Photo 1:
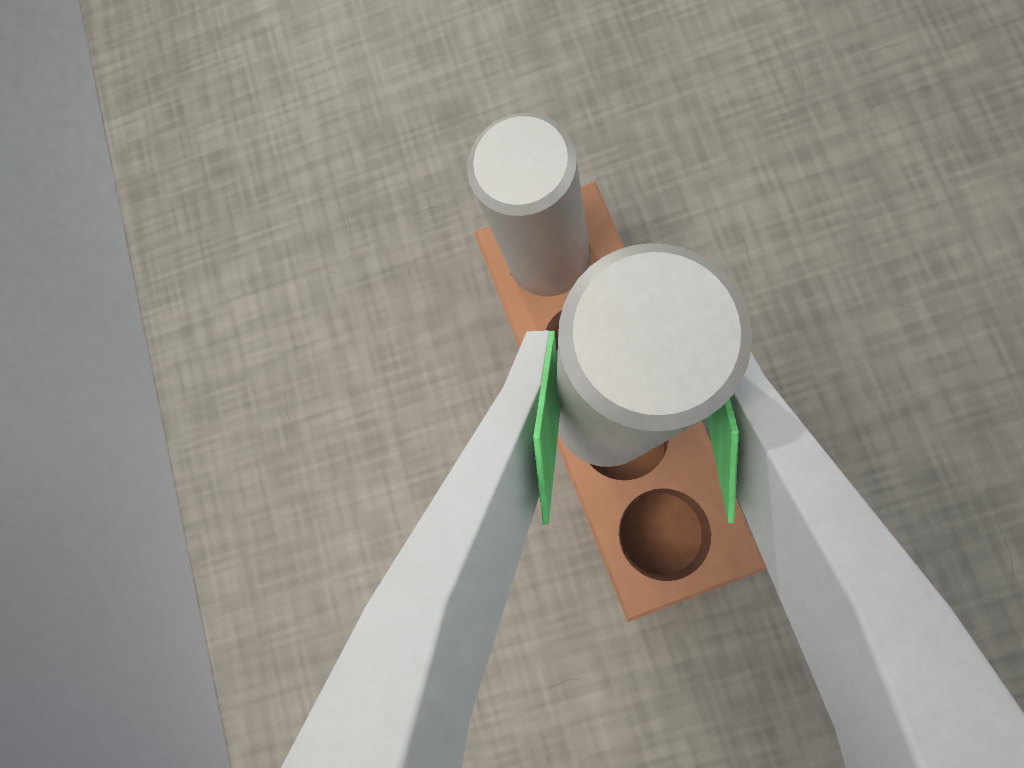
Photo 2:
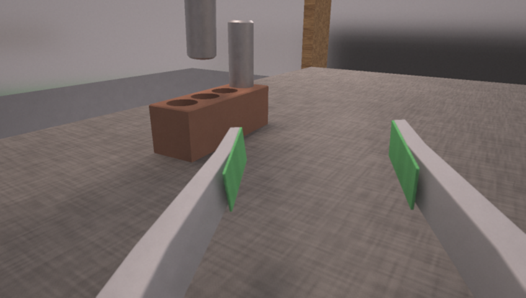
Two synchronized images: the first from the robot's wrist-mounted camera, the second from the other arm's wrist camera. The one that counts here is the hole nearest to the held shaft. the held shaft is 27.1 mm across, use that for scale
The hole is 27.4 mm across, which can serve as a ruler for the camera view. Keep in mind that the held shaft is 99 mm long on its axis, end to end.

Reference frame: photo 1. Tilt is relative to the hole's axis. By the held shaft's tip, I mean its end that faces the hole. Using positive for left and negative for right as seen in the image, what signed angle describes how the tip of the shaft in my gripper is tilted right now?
5.7°

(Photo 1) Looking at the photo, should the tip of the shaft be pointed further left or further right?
It should be pointed further right.

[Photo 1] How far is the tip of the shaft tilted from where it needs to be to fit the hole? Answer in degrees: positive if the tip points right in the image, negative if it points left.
-5.7°

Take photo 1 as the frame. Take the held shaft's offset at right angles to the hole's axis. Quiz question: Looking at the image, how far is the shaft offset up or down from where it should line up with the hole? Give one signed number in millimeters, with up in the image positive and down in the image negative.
+1 mm

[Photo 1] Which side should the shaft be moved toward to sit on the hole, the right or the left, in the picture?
right

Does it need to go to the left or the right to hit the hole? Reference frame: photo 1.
right

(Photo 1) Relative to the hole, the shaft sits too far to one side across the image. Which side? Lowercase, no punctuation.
left

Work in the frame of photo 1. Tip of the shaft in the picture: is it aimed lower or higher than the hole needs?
higher

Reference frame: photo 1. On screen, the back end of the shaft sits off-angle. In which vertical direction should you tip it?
Up

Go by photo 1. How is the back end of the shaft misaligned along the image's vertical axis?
Tilted down
